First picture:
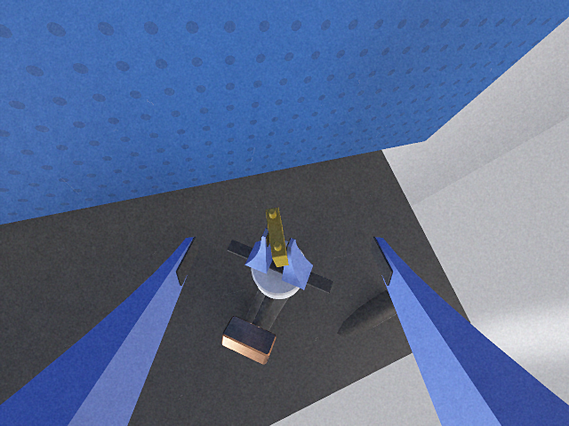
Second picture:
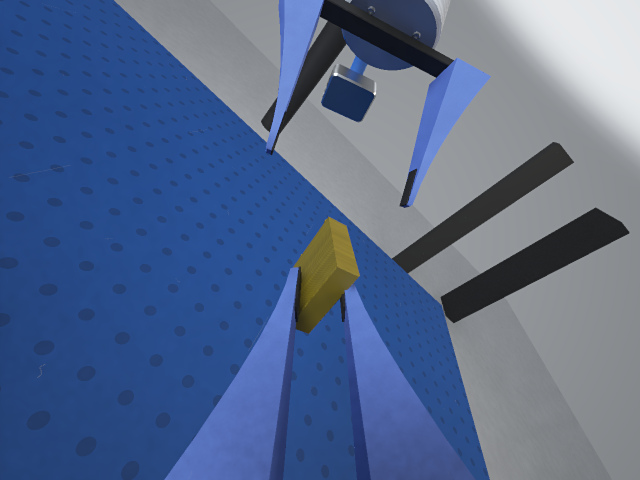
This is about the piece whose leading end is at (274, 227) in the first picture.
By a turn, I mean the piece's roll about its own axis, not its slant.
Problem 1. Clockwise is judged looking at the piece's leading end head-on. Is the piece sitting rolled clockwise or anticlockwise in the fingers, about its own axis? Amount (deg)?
32 degrees anticlockwise
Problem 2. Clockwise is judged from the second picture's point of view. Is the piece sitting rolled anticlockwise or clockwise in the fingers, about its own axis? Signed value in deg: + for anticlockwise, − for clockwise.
-32
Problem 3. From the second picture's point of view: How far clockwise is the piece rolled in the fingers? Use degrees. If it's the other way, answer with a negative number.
32
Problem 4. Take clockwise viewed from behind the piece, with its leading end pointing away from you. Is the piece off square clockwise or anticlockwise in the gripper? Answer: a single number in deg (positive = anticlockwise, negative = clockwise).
-32
